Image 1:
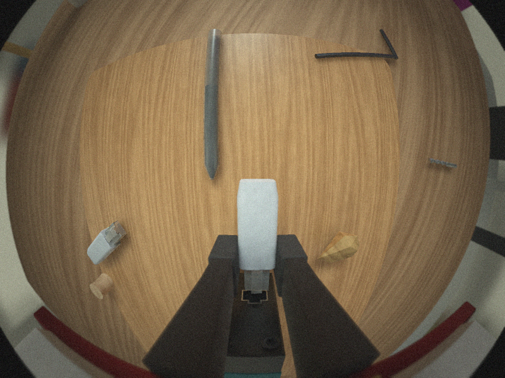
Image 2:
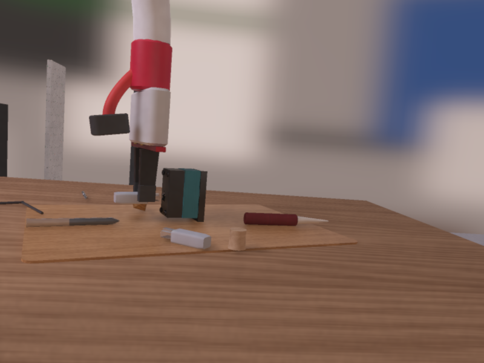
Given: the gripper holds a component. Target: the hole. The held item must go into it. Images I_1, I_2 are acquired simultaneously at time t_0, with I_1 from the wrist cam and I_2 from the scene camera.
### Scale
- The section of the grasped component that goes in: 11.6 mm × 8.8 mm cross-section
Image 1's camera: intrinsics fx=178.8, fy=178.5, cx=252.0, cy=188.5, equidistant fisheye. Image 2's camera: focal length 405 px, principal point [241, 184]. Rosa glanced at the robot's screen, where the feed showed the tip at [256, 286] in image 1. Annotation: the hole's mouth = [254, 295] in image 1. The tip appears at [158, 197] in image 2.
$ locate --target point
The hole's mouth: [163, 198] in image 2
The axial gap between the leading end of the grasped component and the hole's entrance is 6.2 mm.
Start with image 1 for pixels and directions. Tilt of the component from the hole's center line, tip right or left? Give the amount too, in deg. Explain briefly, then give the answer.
Tip at [256, 286]
50 mm back along its center line: [257, 189]
If it were straight, that would be at [257, 189]
The difference has a component of 0.0 px right
At about 2.44 px/mm, that's 0.0 / 2.44 = 0.0 mm
Its tail end leans asin(0.0 / 50) = 0° that way
Final answer: 0°

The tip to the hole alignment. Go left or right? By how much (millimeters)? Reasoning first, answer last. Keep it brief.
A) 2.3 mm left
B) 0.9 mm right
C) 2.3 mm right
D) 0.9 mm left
Tip at [256, 286], hole at [254, 295]
Gap along the axis ≈ 6.2 mm
Pushed straight in, it lands at [256, 295]
Its miss has a component of 1.7 px right
Scale that way ≈ 1.91 px/mm
Offset = 1.7 / 1.91 = 0.9 mm
Final answer: D
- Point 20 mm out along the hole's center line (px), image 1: [254, 265]
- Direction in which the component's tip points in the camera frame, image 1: [0.00, 0.99, 0.16]
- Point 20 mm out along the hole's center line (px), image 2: [148, 197]
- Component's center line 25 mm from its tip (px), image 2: [138, 197]
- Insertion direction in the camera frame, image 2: [0.89, 0.02, 0.45]
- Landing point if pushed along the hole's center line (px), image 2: [163, 197]
